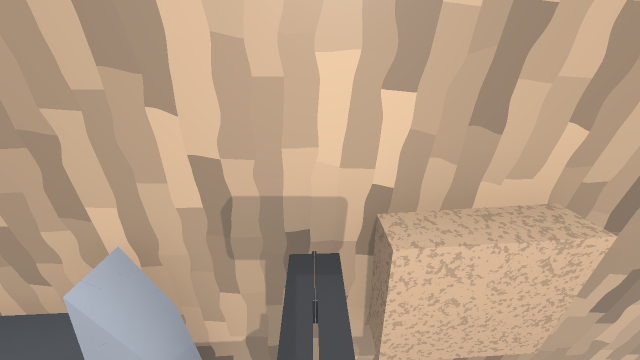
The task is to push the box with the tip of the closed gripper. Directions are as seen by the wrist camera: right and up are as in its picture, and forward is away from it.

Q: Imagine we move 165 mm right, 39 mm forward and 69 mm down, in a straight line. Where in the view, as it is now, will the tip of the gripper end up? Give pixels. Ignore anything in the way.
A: (584, 351)

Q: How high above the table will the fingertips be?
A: 23 mm

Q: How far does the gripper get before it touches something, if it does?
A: About 25 mm
